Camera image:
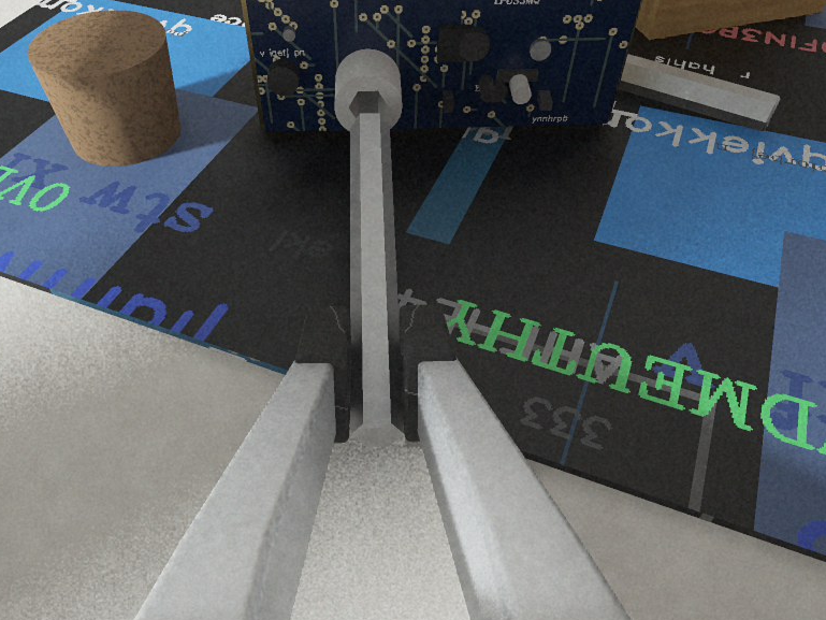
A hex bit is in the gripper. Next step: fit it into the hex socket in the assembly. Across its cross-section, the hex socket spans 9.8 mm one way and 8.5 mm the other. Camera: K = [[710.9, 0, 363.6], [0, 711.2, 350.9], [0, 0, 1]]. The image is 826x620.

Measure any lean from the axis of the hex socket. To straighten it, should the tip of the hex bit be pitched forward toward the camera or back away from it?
The tip should be pitched back away from the camera.
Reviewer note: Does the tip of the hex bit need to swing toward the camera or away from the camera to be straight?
The tip needs to swing 5° away from the camera.
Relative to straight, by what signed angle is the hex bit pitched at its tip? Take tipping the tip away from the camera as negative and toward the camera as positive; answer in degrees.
+5°
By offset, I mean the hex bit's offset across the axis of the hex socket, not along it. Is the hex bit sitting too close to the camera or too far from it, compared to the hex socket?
Too far
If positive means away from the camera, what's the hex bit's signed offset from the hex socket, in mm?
+1.5 mm
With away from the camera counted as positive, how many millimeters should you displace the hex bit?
-1.5 mm
